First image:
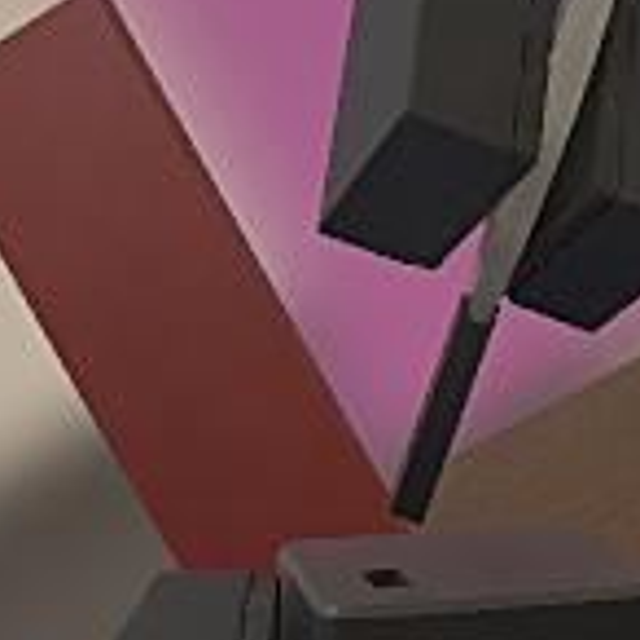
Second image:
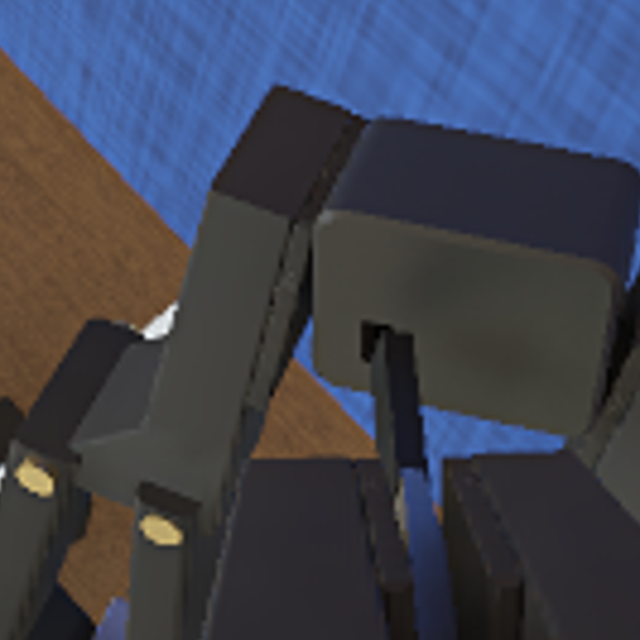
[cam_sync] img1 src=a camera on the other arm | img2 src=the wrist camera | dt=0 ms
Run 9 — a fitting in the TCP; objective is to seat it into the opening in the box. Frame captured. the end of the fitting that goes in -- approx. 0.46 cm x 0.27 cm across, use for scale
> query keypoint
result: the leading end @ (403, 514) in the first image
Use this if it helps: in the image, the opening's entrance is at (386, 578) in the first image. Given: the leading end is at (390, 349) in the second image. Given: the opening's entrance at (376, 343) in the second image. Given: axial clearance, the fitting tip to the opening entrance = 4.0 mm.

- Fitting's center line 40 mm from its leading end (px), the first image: (578, 20)
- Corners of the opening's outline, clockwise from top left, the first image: (359, 571), (397, 569), (414, 586), (374, 588)
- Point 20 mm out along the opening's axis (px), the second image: (307, 501)
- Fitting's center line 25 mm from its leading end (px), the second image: (414, 582)
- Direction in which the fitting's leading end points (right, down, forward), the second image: [-0.03, -0.65, 0.76]
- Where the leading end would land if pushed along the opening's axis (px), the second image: (402, 320)
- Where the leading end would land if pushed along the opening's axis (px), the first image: (403, 565)
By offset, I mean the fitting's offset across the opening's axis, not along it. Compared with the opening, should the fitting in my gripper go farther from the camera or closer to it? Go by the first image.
It should go closer to the camera.
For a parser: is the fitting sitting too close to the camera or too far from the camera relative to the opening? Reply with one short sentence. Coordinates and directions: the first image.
It is too far from the camera.
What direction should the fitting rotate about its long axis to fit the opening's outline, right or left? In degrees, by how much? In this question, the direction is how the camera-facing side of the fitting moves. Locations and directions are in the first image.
Unclear from this view: somewhere between 5° left and 26° right. A closer look or another angle would help.
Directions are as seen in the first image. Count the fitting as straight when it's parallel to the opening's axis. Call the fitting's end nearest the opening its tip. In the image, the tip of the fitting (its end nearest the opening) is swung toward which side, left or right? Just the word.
left
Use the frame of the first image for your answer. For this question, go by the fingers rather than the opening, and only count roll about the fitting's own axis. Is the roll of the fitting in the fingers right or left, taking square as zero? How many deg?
Can't tell exactly from this view: probably between 23° left and 8° right. I'd look again from closer, or from another side.
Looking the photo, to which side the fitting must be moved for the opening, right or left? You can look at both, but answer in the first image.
Left
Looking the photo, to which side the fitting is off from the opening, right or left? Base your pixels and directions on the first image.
Right
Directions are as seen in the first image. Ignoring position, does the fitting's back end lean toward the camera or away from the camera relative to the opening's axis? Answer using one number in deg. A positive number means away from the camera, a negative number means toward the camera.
3
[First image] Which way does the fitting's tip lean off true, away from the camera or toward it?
Toward
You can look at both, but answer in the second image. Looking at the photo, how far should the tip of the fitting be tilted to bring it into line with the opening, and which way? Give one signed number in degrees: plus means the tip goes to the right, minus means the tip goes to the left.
20°
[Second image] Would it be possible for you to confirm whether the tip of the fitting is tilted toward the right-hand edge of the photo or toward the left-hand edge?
It is tilted toward the left-hand edge.
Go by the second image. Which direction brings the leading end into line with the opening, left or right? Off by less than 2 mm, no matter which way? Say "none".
none
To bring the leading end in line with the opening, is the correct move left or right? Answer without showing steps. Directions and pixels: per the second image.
Left
